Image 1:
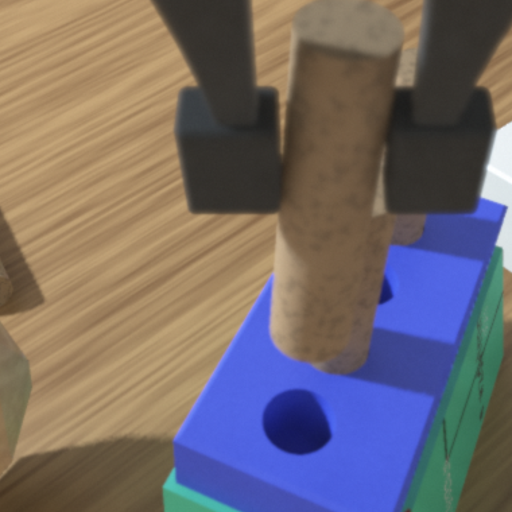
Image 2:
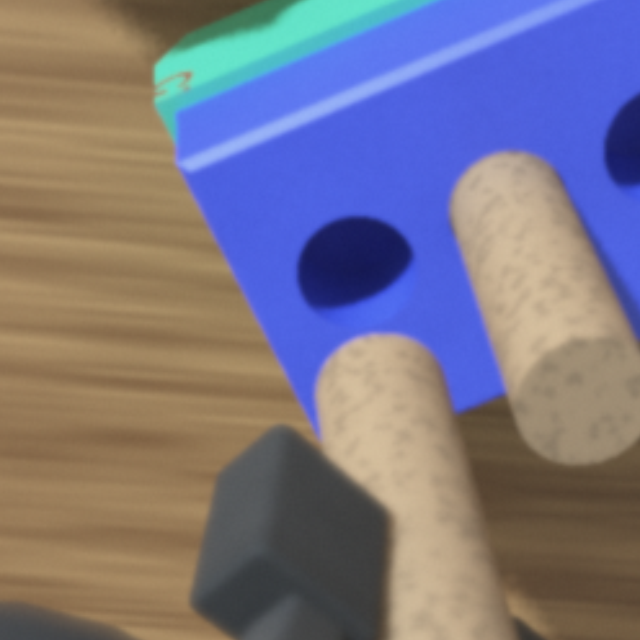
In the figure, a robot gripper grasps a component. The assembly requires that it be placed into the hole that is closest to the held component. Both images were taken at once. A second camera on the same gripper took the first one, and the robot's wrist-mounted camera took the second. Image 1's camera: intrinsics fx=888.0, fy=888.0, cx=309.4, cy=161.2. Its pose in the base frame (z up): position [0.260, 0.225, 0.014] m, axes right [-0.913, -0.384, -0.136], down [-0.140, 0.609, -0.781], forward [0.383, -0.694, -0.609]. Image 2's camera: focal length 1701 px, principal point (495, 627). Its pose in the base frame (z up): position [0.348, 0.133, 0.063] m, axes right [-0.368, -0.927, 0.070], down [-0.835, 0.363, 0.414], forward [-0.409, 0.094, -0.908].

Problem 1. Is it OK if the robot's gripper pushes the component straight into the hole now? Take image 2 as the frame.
Yes. It's lined up and straight, so slide it straight in.

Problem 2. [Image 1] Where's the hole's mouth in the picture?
(298, 420)

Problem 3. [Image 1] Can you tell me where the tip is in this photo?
(310, 328)

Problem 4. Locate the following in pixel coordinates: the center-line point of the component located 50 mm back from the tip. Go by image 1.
(345, 51)

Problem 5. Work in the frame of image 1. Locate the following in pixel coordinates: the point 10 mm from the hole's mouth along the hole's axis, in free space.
(303, 387)

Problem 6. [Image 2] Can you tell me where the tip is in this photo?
(381, 393)

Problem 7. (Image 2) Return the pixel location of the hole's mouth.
(357, 272)

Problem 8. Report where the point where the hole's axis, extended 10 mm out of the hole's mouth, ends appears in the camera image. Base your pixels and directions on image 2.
(366, 316)

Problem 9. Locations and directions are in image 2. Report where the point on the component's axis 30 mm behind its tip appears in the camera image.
(421, 584)

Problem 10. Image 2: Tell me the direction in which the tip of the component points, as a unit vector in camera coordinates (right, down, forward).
[-0.15, -0.59, 0.79]

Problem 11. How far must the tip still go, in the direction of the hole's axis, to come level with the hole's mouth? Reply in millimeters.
25.4 mm

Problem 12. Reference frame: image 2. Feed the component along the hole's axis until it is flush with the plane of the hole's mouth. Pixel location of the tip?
(356, 272)

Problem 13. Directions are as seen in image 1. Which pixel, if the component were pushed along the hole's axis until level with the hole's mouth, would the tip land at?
(298, 420)
